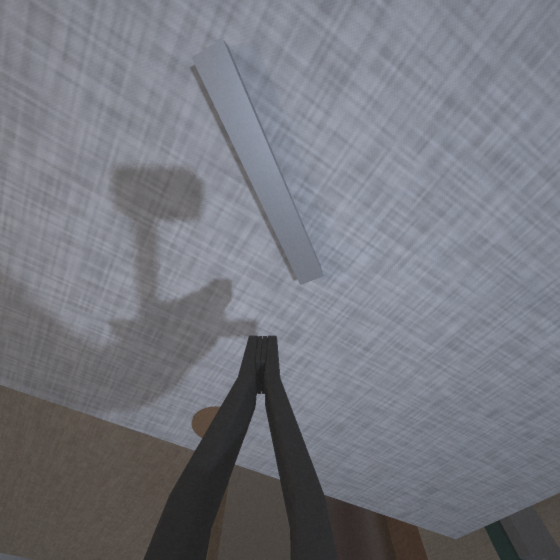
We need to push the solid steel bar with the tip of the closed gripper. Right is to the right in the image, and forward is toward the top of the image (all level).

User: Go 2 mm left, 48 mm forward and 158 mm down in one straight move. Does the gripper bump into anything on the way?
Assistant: Yes
